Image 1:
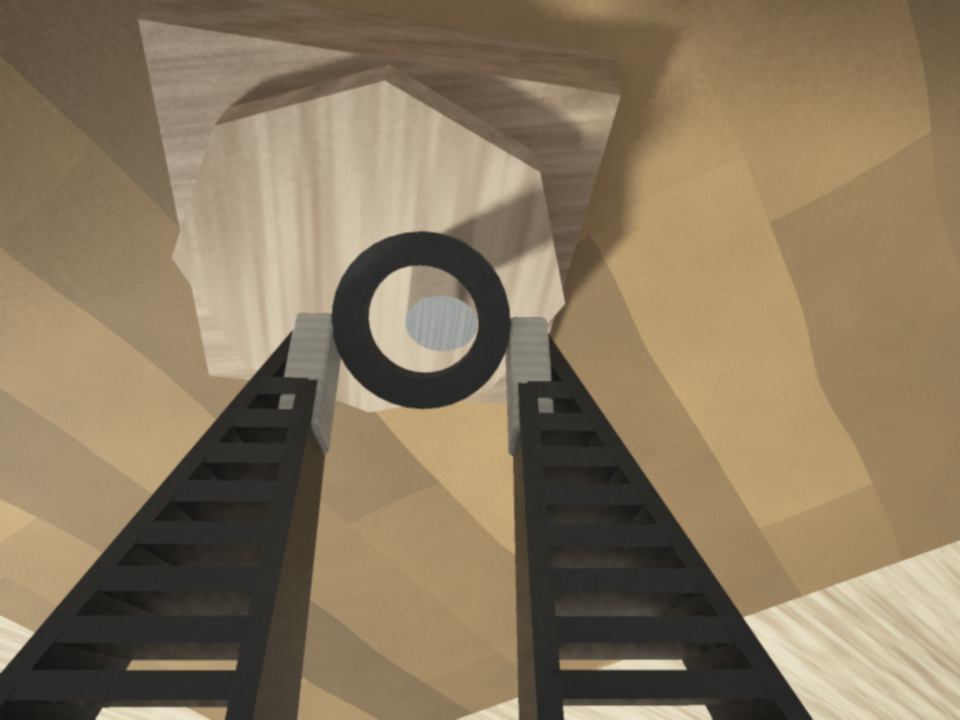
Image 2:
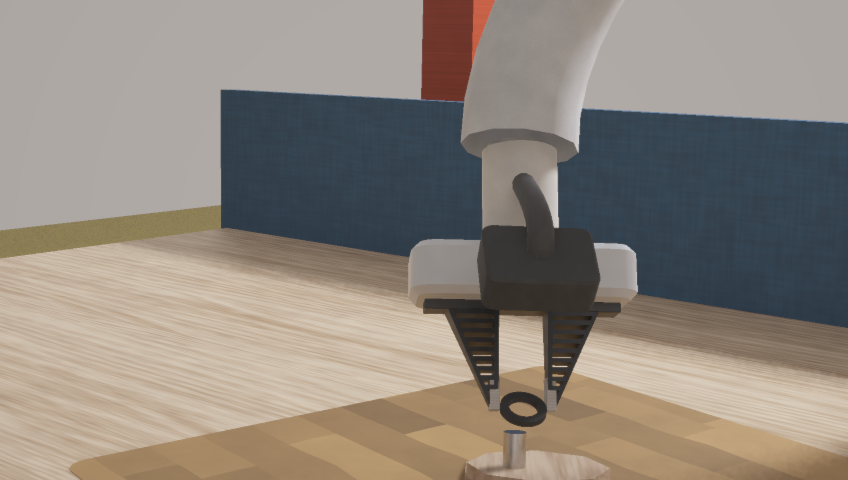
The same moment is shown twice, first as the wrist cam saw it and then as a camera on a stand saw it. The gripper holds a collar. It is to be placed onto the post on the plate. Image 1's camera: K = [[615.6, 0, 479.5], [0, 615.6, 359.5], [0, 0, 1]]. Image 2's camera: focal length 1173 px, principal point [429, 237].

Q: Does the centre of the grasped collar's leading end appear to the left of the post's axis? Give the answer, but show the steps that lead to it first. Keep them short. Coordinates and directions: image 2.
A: Leading end at [522, 412], post at [515, 431]
Gap along the axis ≈ 13.9 mm
Pushed straight on, it lands at [521, 436]
Its miss has a component of 6.9 px to the right
Scale that way ≈ 1.74 px/mm
Offset = 6.9 / 1.74 = 4.0 mm
Answer: no

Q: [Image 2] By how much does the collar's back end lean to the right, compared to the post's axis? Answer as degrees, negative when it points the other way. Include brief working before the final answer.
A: Leading end at [522, 412]
10 mm back along its center line: [525, 398]
If it were straight, that would be at [523, 394]
The difference has a component of 2.1 px to the right
At about 1.76 px/mm, that's 2.1 / 1.76 = 1.2 mm
Its back end leans asin(1.2 / 10) = 7° that way, so its leading end points to the left
Answer: +7

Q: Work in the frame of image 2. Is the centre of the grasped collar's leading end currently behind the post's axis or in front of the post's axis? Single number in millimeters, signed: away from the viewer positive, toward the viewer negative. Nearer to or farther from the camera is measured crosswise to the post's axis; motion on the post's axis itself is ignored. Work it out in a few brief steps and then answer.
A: Image 2: leading end at [522, 412], post at [515, 431]
Image 1: leading end at [423, 319], post at [441, 324]
Let g be the gap along the axis, d the offset away from image 2's camera, and s the offset to the right in image 2
s ≈ 4.0 mm
In image 2 it looks 11.4 mm out along the axis: 0.98 g + 0.19 d = 11.4
In image 1 it looks -0.7 mm out along the axis: 0.64 g + 0.77 d - 0.07 s = -0.7
Solving: g = 14.0 mm, d = -12.2 mm
Answer: -12.2

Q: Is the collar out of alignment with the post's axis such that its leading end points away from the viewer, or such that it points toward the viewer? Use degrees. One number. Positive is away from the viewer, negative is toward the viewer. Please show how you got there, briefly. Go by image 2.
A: If it were straight, the collar would be seen about 80° from end-on
It's seen about 52° from end-on
Its back end leans 80 - 52 = 28° toward the viewer, so its leading end points away from the viewer
Answer: +28

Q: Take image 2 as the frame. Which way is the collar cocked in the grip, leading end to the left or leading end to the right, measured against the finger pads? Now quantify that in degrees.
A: Unclear from this view: somewhere between 19° left and 15° right. A closer look or another angle would help.
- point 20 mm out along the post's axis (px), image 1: [437, 402]
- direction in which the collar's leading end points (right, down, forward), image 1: [0.02, -0.23, 0.97]
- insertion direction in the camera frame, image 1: [-0.01, -0.68, 0.74]
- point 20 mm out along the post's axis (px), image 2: [516, 397]
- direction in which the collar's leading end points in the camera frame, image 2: [-0.11, 0.85, 0.51]
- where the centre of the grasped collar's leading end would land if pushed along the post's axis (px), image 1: [428, 268]
